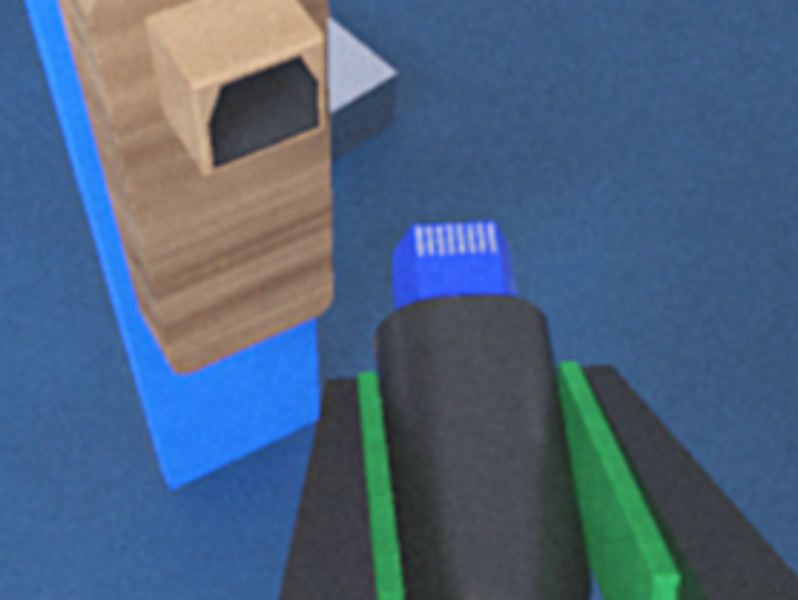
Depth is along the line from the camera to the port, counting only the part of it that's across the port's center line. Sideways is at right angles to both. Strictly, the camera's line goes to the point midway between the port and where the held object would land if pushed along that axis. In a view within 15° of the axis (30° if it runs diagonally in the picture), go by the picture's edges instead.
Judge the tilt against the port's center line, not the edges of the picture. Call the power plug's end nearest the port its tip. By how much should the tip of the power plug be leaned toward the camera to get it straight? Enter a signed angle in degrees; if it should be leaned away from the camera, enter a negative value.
11°
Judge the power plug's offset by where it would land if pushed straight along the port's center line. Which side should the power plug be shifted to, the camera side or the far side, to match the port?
The camera side, 7 mm.
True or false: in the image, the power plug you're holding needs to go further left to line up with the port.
True
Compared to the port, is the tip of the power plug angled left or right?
Right.
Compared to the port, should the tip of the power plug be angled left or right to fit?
Left.
